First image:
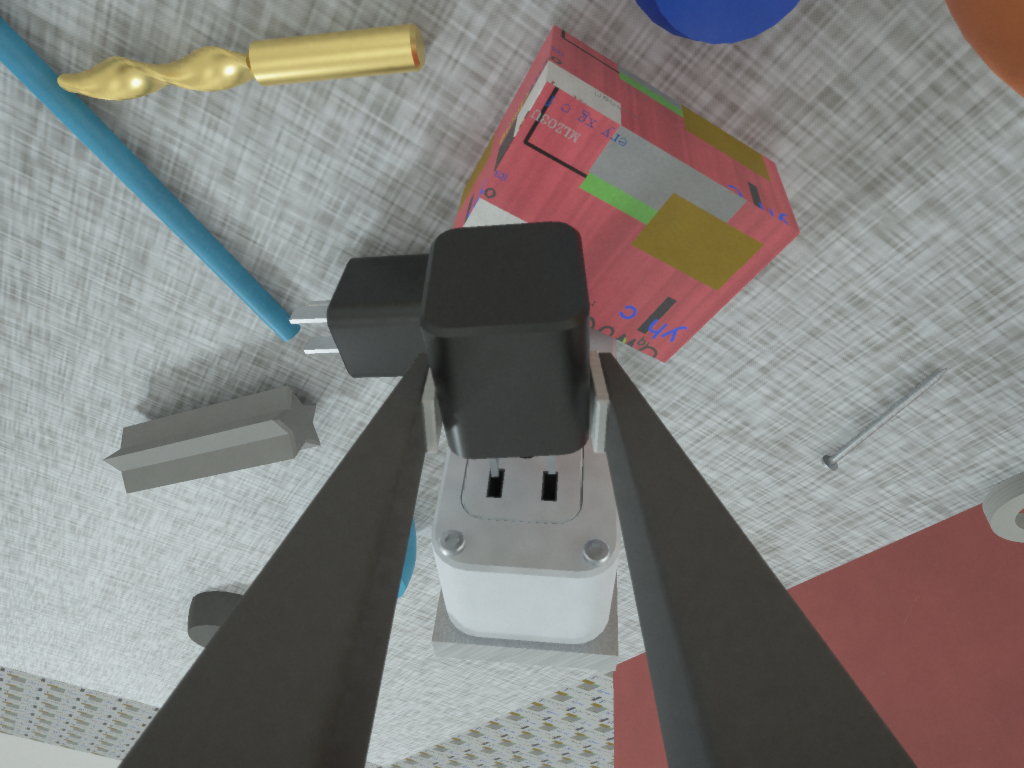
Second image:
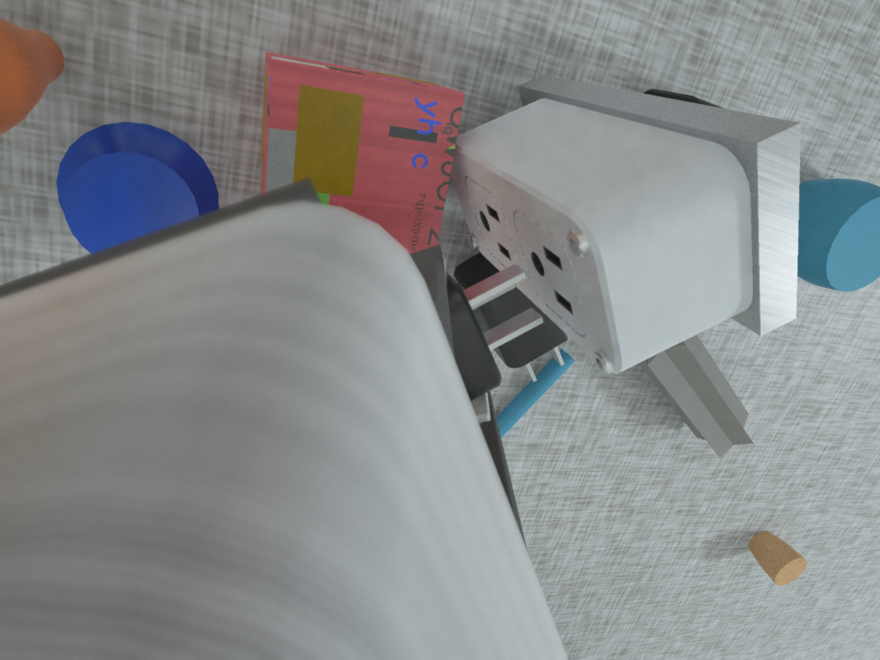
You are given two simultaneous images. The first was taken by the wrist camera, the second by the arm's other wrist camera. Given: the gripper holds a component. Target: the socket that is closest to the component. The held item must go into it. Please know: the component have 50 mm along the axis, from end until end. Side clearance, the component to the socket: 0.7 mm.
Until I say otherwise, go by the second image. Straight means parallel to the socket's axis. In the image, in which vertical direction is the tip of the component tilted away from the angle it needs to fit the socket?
Up
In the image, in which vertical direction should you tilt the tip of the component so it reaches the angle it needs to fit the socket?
Down
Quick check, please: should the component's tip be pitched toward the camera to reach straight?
No
